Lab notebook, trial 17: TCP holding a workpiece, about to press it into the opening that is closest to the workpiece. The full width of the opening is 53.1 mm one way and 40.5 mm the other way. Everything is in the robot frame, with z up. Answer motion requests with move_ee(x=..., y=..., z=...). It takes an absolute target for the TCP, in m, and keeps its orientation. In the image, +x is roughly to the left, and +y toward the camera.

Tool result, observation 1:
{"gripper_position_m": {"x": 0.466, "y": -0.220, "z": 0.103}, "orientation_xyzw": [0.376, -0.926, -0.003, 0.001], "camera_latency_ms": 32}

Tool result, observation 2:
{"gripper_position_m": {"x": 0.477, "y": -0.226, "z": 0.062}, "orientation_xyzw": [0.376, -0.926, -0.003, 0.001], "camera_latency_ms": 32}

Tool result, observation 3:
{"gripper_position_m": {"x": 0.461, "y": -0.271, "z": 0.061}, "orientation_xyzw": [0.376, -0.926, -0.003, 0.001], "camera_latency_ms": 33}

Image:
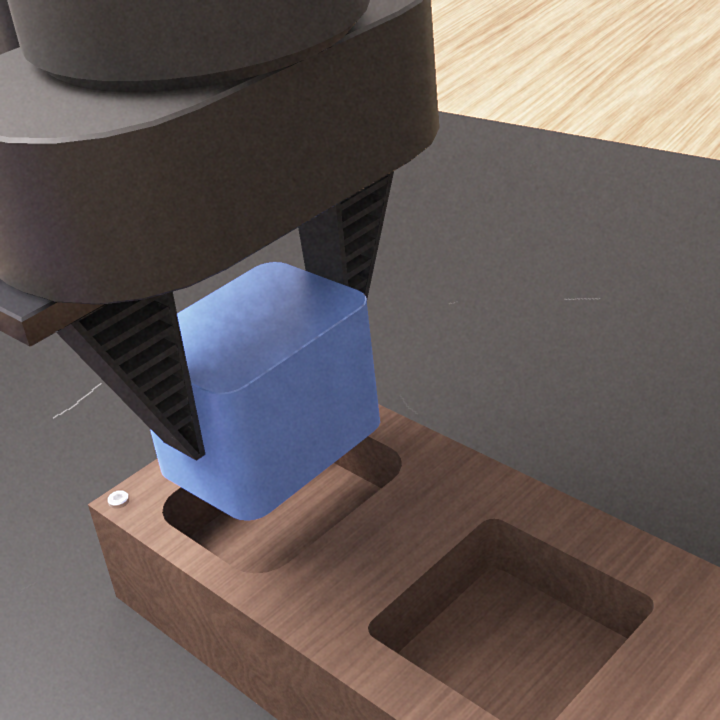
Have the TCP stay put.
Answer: move_ee(x=0.461, y=-0.271, z=0.061)

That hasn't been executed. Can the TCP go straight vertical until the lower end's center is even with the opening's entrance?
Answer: move_ee(x=0.461, y=-0.271, z=0.048)
